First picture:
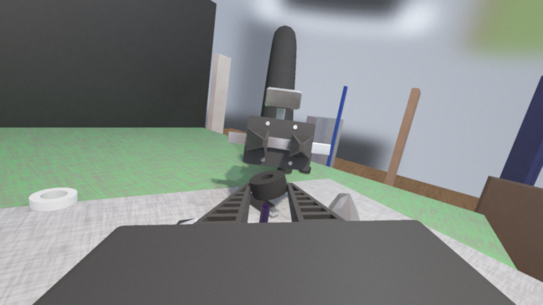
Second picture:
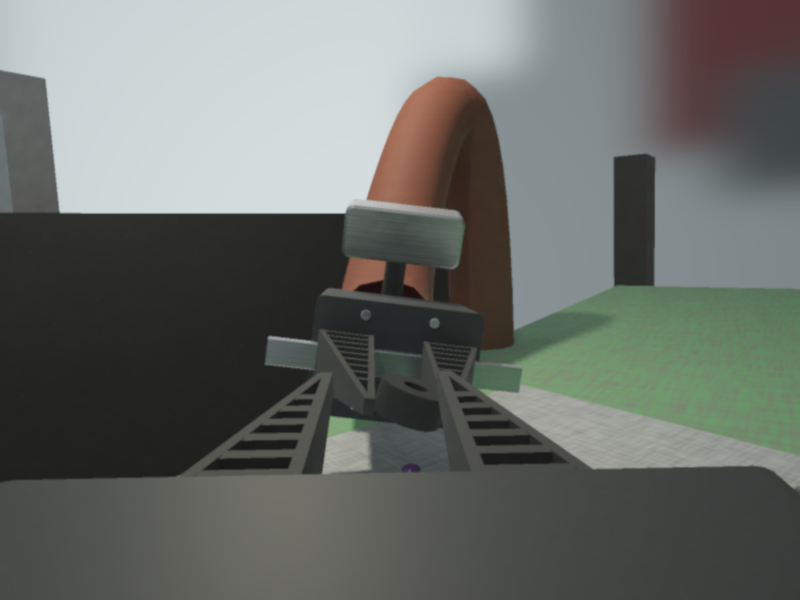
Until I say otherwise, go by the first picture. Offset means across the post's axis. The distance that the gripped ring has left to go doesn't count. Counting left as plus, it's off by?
-1.3 mm
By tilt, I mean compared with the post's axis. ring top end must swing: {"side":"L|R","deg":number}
{"side":"R","deg":21}
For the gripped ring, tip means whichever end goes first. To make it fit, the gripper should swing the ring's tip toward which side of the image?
Left
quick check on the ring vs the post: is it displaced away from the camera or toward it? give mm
toward the camera, 8.7 mm
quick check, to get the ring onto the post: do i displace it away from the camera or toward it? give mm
away from the camera, 8.7 mm
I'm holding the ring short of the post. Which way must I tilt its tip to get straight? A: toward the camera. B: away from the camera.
A
